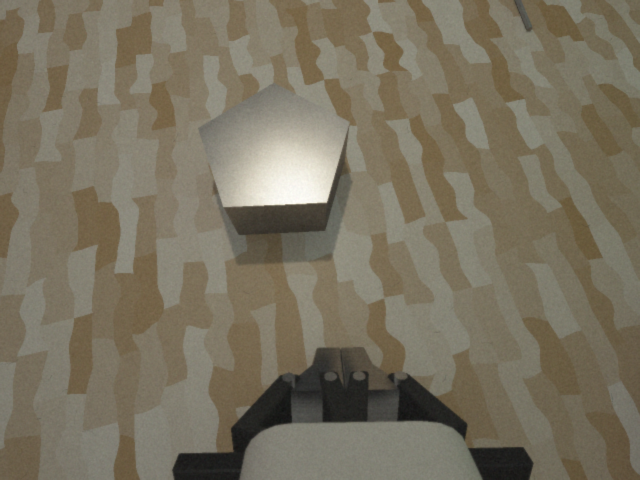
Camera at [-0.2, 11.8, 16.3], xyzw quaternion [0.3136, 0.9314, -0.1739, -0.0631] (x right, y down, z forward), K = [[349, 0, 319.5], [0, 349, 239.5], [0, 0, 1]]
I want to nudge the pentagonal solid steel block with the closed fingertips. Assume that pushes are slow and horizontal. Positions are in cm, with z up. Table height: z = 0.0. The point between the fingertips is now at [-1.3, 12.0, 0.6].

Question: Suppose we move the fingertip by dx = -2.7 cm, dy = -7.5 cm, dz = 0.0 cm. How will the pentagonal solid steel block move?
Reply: It slides along with almost no turn.
